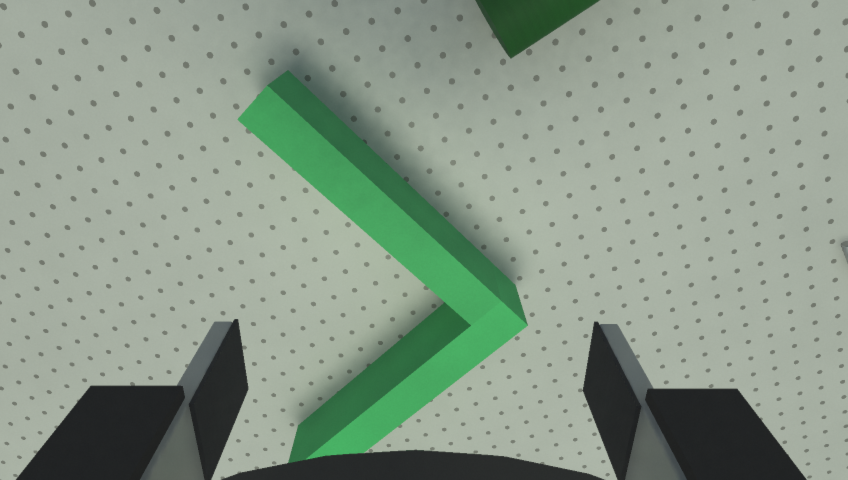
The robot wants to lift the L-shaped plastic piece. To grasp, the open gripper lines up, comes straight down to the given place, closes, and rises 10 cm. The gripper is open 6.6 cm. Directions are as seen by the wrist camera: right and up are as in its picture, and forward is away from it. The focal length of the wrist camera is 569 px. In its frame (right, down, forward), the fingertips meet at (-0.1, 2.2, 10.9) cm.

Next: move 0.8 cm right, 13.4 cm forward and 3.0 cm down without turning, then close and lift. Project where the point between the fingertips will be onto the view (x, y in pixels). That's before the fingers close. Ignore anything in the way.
(440, 361)

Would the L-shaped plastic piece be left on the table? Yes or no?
No
